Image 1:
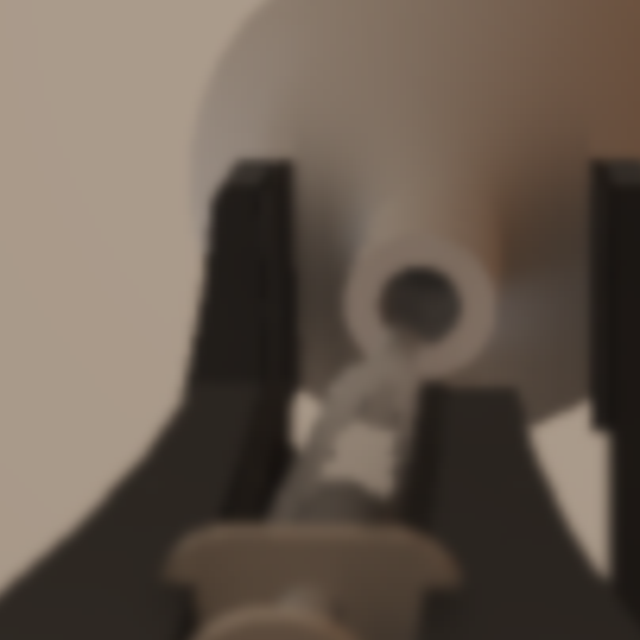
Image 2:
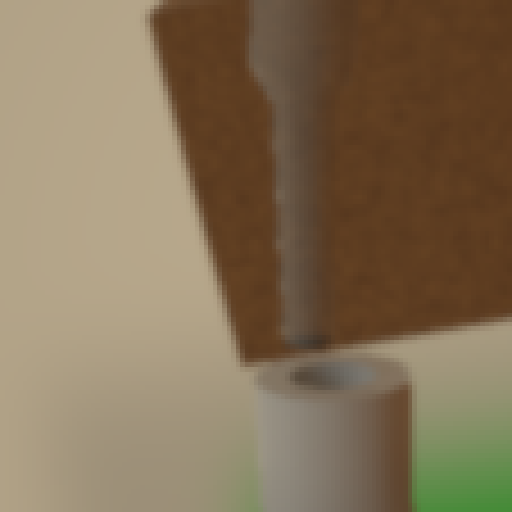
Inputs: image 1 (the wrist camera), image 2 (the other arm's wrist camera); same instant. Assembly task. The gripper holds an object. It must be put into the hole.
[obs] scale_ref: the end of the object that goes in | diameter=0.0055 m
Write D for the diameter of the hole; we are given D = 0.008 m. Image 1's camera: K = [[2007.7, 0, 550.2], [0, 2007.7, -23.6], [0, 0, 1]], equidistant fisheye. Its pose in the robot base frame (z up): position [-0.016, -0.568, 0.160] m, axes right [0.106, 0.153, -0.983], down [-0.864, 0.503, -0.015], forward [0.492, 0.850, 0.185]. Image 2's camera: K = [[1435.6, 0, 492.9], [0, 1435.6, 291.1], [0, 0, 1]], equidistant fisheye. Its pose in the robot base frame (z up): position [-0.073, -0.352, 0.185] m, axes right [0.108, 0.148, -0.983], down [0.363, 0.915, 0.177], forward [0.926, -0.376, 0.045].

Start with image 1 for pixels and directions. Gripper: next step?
Tilt the object's rear end 4° farther from the camera, pivoting on its tip. Shift the object 3.3 mm closer to the camera. Then guide it straight in.
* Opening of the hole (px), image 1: (419, 306)
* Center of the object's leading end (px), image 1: (400, 349)
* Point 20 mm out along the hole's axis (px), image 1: (404, 370)
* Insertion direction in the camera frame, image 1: [0.00, -0.11, 0.99]
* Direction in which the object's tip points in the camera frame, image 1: [0.00, -0.04, 1.00]
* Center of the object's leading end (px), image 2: (309, 342)
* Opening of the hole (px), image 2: (332, 375)
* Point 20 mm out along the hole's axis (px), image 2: (326, 155)
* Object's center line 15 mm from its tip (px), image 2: (306, 171)
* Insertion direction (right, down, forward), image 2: [0.00, 0.97, 0.25]
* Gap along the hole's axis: 4.0 mm
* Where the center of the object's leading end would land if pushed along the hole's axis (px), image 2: (311, 385)
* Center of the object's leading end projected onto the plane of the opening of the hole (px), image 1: (403, 336)
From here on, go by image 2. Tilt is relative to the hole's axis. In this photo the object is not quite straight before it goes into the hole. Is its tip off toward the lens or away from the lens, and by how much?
Toward the lens, 4°
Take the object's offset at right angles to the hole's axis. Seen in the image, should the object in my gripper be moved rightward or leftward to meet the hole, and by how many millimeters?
Rightward, 2.0 mm
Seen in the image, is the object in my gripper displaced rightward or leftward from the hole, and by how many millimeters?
Leftward, 2.0 mm
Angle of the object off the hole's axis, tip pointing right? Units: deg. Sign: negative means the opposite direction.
-1
